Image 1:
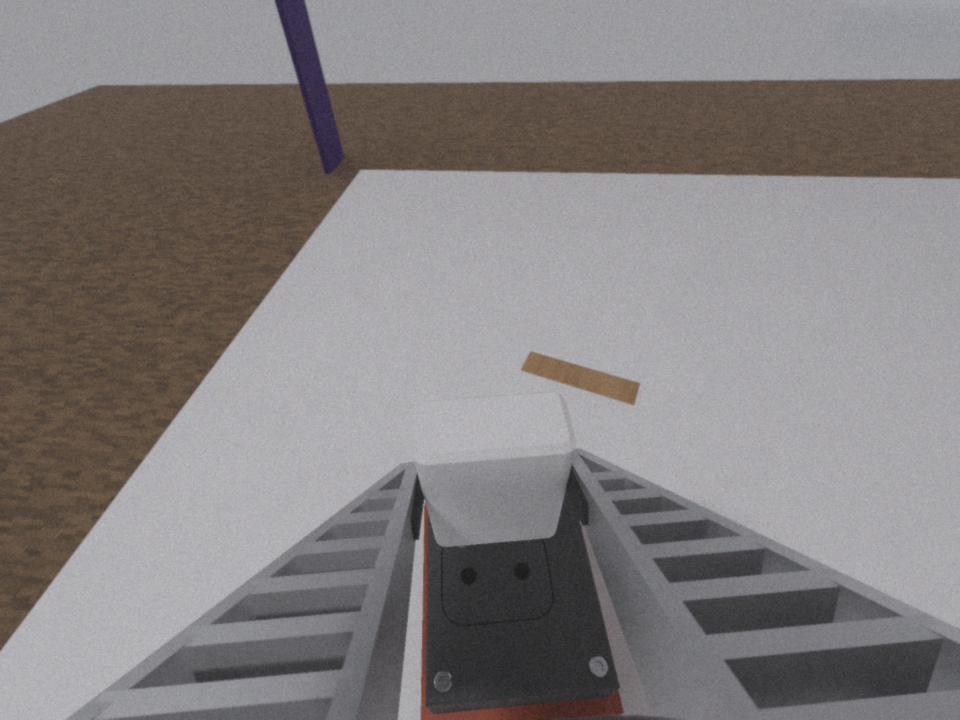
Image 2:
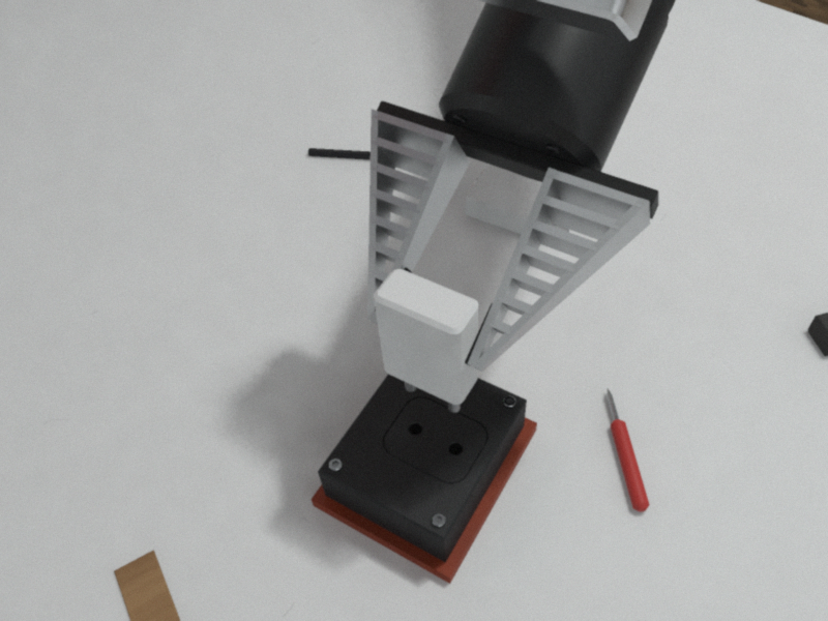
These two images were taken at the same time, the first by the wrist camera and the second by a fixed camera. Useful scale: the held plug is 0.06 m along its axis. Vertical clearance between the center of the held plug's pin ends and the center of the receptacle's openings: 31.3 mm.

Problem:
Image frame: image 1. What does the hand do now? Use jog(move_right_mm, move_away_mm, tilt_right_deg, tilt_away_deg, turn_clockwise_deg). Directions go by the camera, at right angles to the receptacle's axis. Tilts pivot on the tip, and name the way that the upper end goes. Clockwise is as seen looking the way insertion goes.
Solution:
jog(0.0, 0.0, 0, 0, 0)
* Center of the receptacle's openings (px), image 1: (495, 573)
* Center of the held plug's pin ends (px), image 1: (494, 538)
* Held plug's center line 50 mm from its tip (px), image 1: (492, 448)
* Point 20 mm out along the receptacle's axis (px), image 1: (494, 552)
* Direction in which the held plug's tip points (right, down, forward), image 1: [0.03, 0.69, 0.72]
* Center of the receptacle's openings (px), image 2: (435, 438)
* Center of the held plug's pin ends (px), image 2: (432, 397)
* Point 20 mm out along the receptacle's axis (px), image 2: (433, 413)
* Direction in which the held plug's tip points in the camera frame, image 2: [0.06, 0.62, 0.78]
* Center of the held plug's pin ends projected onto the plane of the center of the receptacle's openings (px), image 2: (435, 438)
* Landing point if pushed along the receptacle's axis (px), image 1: (495, 573)
